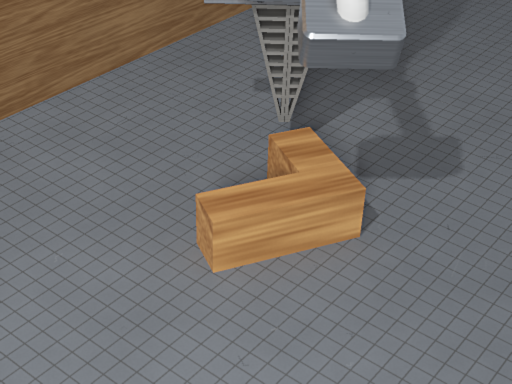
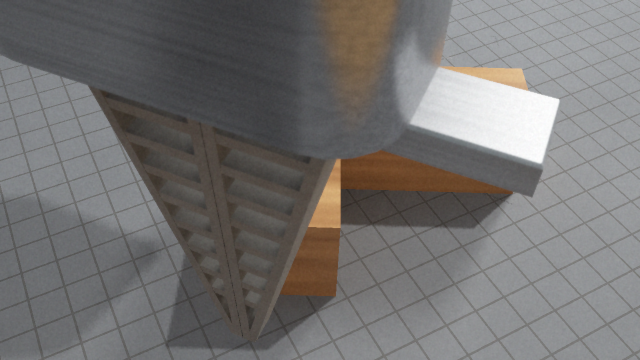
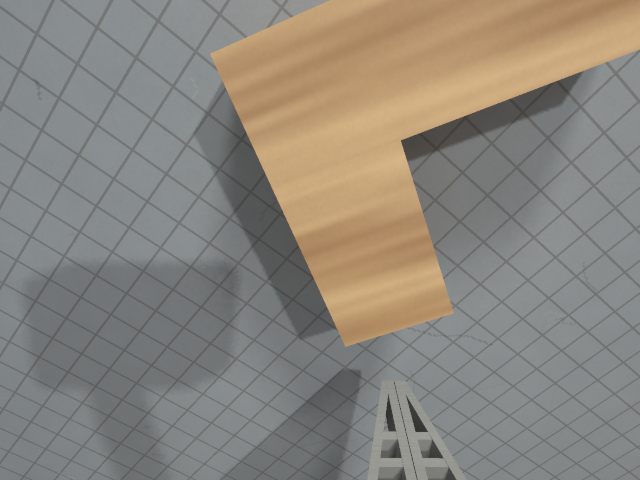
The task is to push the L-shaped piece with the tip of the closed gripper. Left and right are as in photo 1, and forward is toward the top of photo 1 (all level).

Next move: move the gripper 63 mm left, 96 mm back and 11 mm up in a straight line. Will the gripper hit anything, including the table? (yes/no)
no
